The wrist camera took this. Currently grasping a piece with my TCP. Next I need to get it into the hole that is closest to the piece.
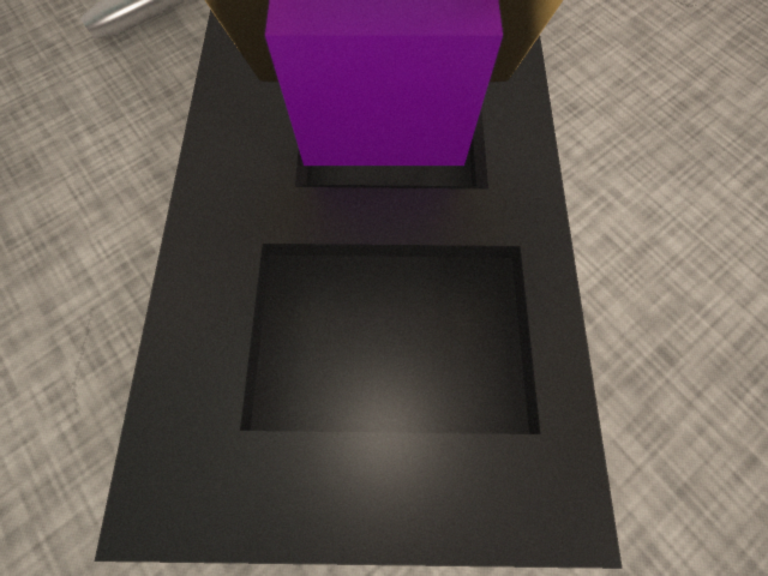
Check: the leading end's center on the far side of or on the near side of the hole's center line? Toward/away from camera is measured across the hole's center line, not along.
near side

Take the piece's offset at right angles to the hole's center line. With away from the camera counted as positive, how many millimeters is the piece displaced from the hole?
-1.1 mm

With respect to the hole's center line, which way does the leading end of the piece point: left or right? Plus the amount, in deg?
0°

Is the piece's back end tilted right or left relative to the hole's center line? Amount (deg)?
0°
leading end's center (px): (383, 123)
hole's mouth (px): (391, 131)
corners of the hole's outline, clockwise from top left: (313, 86), (471, 87), (478, 180), (304, 179)
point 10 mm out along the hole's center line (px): (392, 97)
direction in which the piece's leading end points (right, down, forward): [0.00, 0.33, 0.94]
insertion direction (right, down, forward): [0.00, 0.33, 0.94]
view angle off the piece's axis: 41°
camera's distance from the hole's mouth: 9.9 cm
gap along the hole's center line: 3.7 mm
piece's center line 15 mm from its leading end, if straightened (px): (383, 64)
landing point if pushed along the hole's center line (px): (383, 135)
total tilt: 0°
